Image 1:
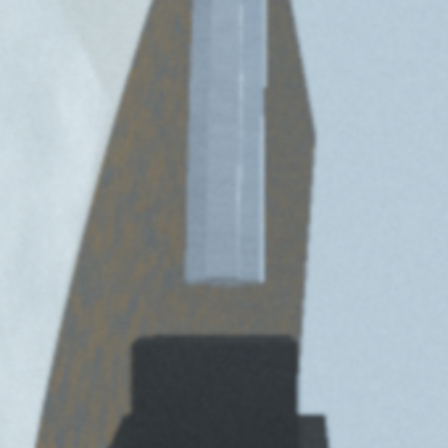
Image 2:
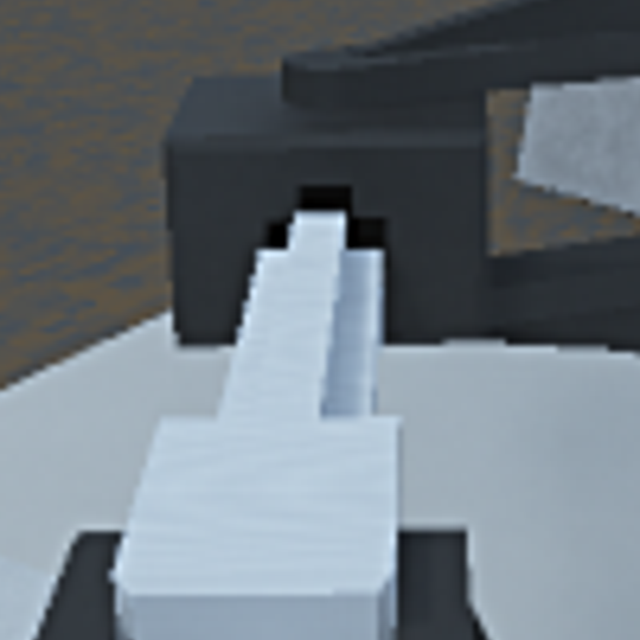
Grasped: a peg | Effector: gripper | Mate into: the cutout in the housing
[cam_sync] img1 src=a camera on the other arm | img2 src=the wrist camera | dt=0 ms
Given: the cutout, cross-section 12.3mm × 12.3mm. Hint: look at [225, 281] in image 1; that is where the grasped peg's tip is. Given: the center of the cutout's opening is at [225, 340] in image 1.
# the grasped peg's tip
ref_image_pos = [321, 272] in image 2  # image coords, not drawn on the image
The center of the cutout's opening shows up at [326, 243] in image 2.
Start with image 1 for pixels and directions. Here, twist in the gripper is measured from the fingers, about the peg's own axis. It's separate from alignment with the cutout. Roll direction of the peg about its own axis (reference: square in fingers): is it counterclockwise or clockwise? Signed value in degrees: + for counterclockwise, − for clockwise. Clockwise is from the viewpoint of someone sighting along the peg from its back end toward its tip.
0
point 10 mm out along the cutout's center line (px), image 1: [225, 277]
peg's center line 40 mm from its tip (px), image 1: [228, 48]
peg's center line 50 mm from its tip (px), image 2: [288, 493]
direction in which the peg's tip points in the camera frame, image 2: [-0.01, -0.47, 0.88]
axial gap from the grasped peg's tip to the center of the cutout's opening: 9 mm
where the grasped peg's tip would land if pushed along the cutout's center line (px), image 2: [326, 243]
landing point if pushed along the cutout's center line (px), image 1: [225, 340]
